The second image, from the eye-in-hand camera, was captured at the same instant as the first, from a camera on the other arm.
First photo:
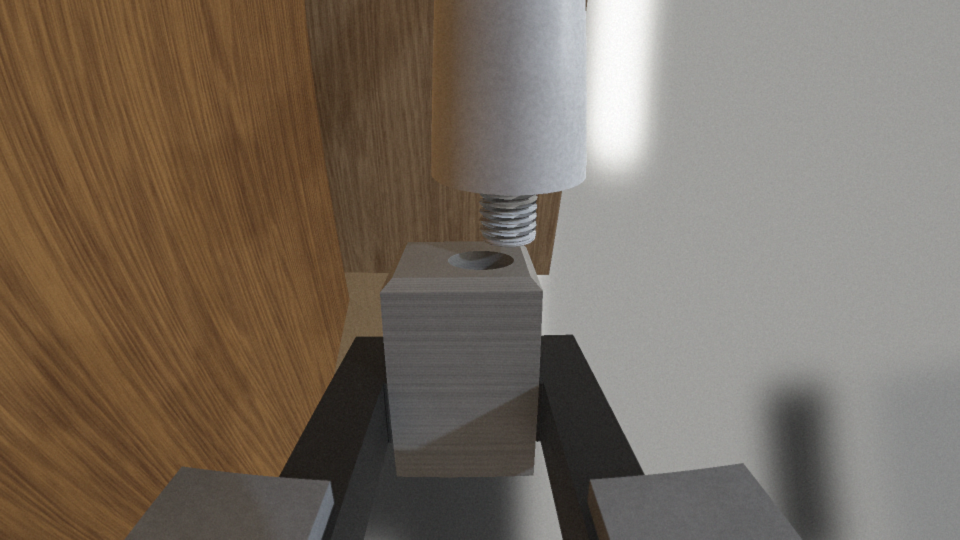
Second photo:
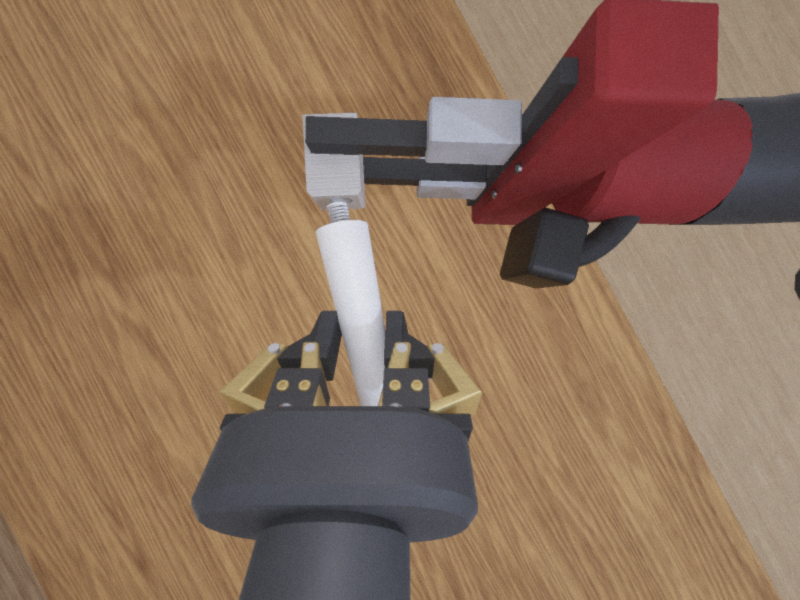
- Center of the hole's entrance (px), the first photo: (480, 259)
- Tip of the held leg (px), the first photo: (507, 236)
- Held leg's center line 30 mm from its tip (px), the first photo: (509, 61)
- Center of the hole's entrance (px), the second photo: (340, 200)
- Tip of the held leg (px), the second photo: (337, 205)
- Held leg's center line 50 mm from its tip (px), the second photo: (358, 304)
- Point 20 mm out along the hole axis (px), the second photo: (343, 240)
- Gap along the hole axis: 4 mm
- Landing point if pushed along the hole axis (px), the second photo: (336, 197)
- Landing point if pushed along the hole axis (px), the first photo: (507, 257)
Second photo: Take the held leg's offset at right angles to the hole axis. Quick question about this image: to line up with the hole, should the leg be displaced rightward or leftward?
It should be displaced rightward.
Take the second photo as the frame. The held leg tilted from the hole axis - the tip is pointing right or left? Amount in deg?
Left, 8.7°
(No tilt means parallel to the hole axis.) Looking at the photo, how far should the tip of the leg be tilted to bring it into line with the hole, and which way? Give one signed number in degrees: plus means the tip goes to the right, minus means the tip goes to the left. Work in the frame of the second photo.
8.7°
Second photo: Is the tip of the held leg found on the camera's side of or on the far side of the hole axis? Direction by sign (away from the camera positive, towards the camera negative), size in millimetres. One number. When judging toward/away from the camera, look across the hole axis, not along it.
-4
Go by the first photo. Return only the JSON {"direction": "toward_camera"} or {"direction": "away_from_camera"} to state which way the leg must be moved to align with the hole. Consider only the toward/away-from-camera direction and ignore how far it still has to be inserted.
{"direction": "toward_camera"}
